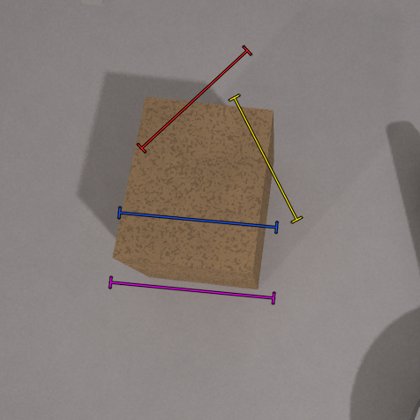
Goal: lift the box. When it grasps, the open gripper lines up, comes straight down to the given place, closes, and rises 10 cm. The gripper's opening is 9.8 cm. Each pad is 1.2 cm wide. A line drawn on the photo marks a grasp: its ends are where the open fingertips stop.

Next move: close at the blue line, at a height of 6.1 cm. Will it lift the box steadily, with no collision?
Yes
